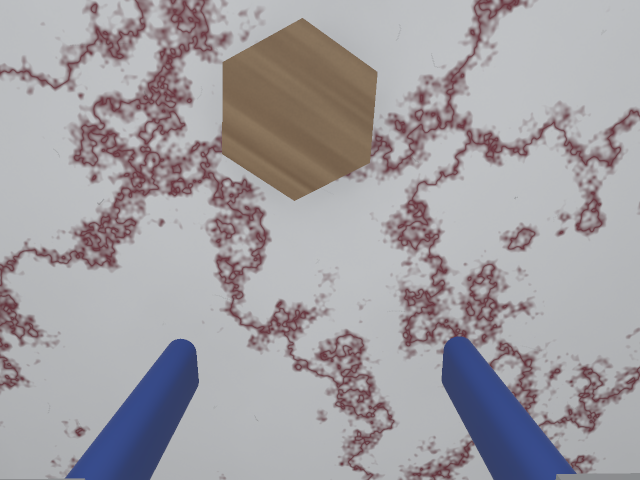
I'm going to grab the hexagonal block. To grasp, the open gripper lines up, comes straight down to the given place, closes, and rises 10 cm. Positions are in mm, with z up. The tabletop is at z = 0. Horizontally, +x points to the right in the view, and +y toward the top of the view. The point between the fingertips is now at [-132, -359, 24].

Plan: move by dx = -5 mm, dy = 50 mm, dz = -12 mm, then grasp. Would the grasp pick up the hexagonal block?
No.
